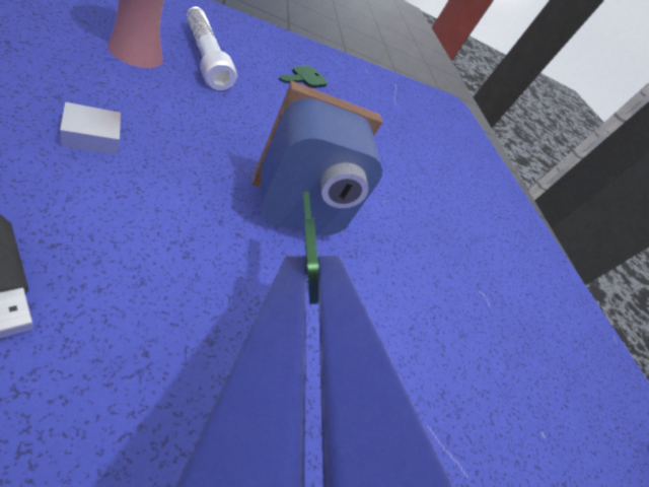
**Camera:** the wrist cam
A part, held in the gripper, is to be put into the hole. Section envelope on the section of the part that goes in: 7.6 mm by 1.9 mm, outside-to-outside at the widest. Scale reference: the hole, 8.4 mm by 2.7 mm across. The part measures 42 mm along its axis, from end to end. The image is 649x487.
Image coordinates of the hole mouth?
[345, 191]

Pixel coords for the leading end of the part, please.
[305, 193]

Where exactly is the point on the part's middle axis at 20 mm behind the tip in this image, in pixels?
[309, 235]

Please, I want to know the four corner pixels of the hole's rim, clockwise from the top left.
[347, 183], [353, 185], [343, 199], [337, 198]

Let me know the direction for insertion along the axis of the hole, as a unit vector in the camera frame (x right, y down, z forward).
[-0.09, -0.77, 0.63]

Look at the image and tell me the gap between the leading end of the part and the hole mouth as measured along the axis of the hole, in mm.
7

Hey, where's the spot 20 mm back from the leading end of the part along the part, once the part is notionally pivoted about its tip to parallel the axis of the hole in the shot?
[309, 235]

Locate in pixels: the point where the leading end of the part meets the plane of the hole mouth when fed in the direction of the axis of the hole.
[304, 180]

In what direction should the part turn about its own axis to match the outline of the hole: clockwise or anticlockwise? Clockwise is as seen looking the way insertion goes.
Clockwise

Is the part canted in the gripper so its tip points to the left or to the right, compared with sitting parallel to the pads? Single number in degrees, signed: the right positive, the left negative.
-4

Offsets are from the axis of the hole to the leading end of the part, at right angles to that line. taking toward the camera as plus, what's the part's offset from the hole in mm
+9 mm

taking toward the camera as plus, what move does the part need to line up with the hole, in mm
-9 mm

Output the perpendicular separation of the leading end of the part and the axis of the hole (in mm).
17
